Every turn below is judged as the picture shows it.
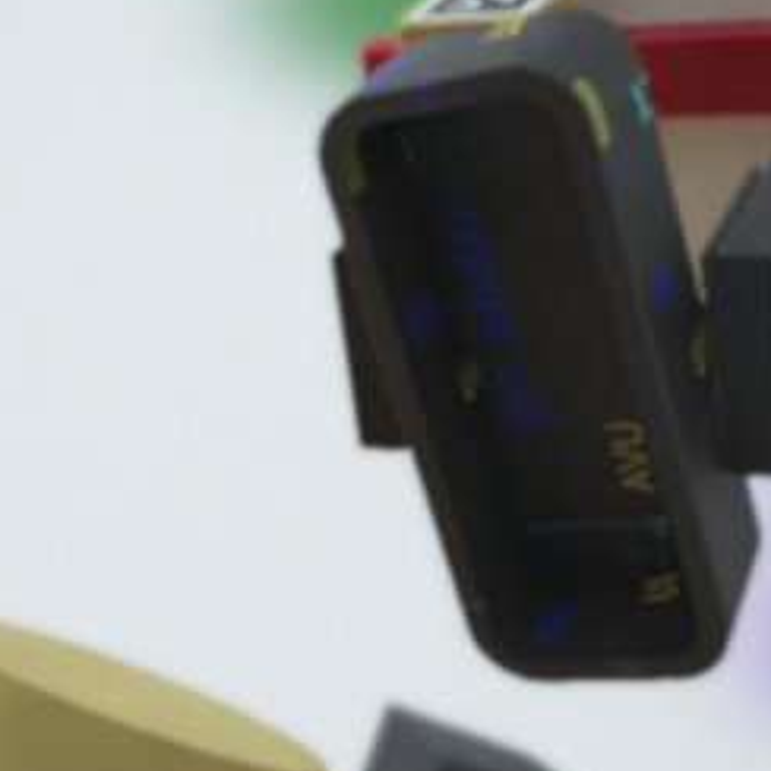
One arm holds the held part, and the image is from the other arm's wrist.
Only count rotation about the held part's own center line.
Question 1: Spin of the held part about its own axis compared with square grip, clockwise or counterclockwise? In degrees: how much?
counterclockwise, 9°
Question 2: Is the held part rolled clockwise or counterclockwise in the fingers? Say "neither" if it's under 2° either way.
counterclockwise
